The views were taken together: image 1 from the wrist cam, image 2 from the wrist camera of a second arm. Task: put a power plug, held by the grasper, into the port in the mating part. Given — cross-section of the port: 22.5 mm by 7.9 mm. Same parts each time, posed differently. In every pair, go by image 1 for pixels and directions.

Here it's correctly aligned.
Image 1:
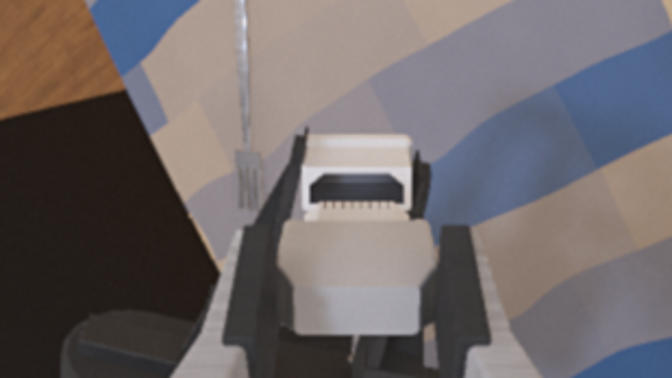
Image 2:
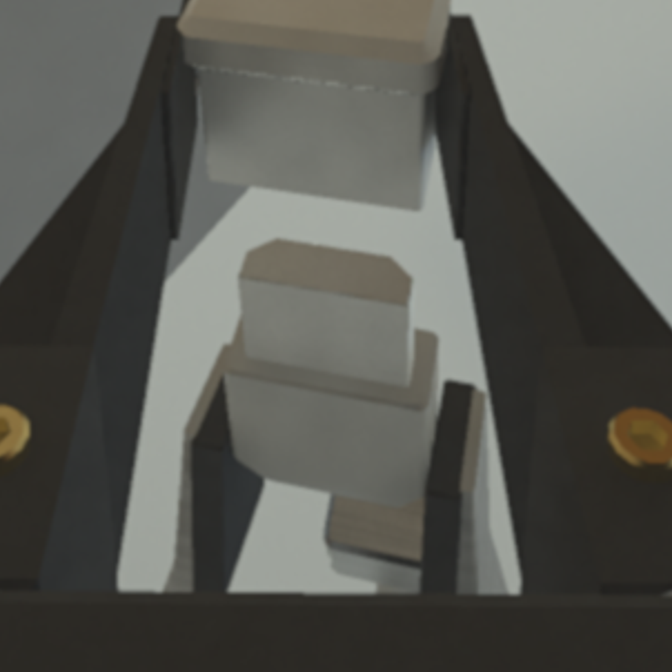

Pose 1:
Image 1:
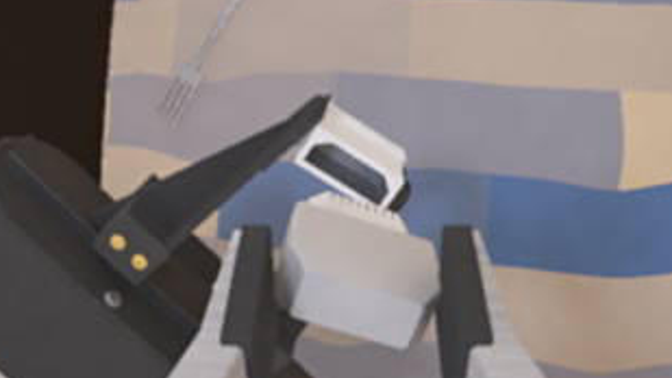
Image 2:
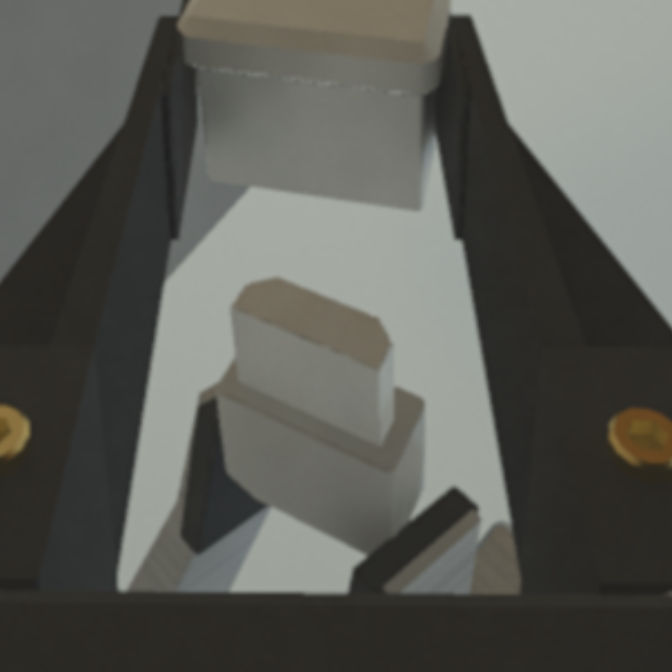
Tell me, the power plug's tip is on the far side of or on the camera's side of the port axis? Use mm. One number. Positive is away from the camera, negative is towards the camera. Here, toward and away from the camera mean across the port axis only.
1.1
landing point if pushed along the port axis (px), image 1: (356, 175)
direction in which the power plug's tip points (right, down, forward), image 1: [0.00, -0.24, 0.97]

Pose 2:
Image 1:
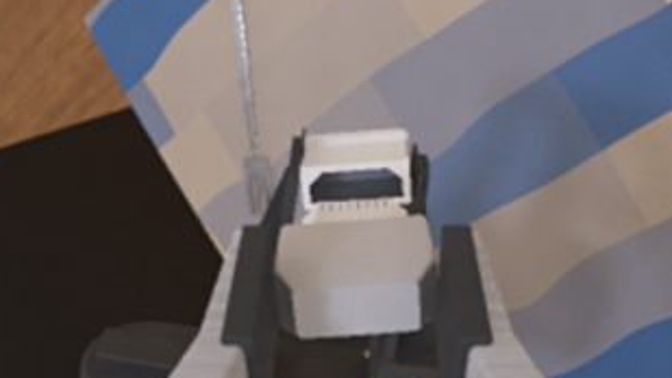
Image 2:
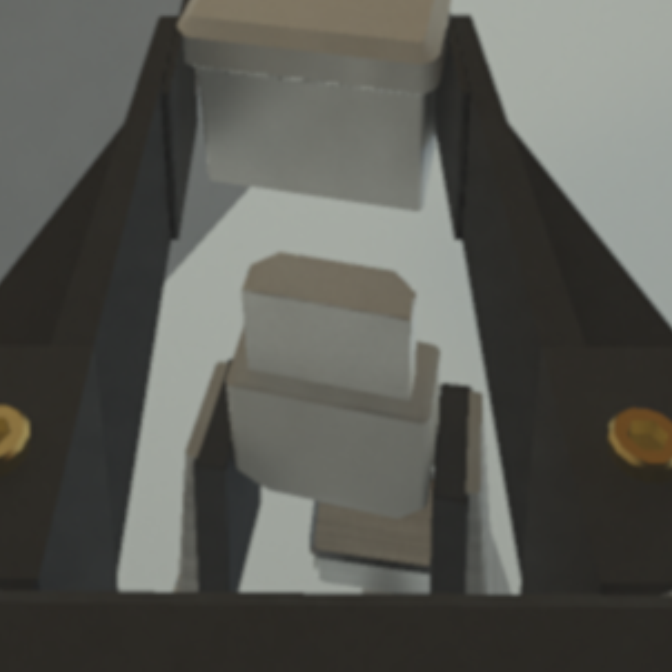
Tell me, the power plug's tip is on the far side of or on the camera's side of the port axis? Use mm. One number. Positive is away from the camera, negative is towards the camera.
0.0
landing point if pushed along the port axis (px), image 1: (354, 185)
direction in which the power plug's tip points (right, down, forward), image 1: [-0.01, -0.24, 0.97]

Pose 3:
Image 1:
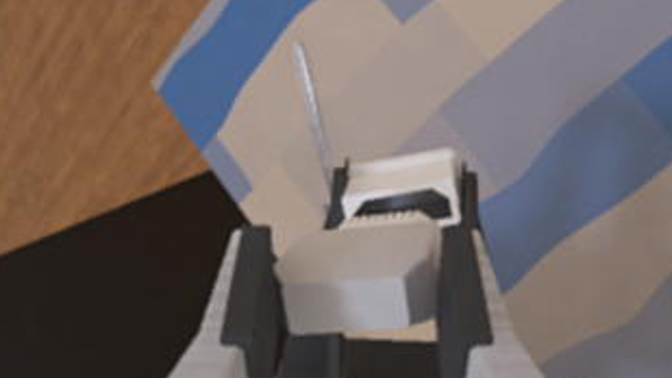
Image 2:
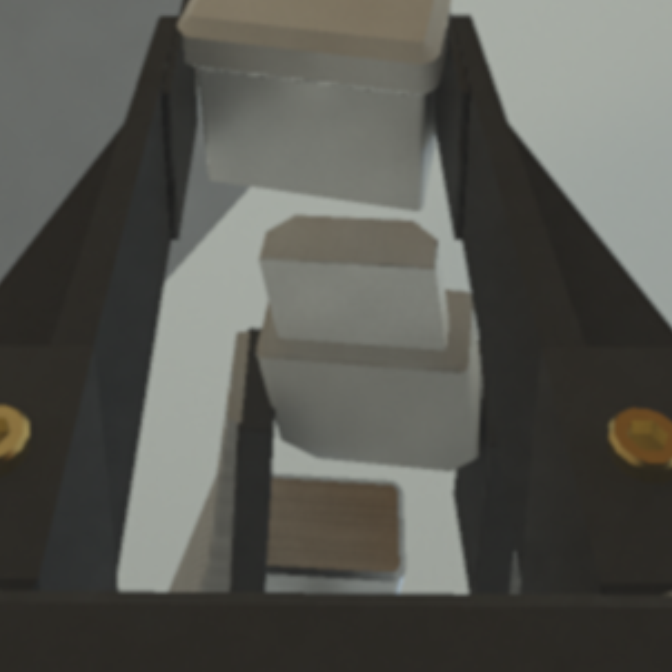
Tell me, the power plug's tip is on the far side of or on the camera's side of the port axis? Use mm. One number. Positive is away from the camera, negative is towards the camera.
1.0
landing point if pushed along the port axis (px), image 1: (388, 212)
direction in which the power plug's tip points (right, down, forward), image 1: [0.19, -0.16, 0.97]

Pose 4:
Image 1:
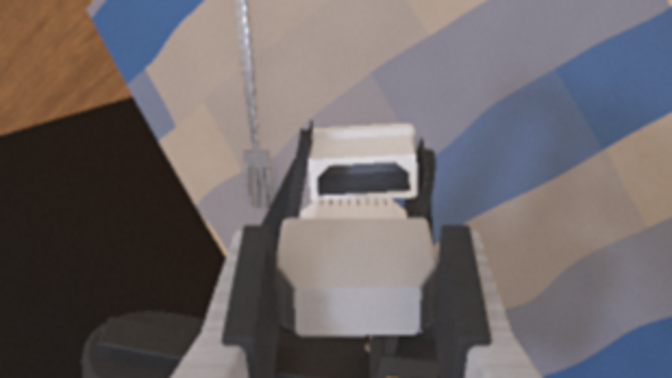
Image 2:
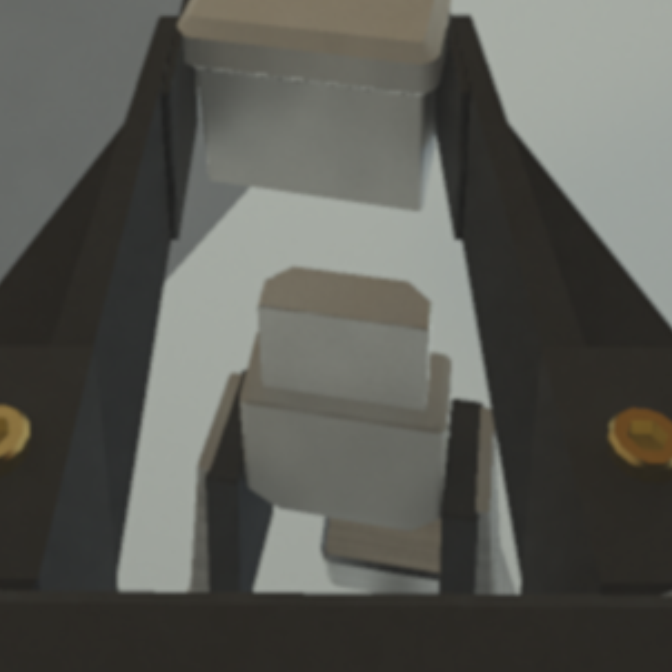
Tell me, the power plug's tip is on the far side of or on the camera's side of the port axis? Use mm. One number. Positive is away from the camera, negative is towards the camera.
0.1
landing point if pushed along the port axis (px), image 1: (353, 179)
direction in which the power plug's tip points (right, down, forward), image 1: [-0.02, -0.26, 0.96]
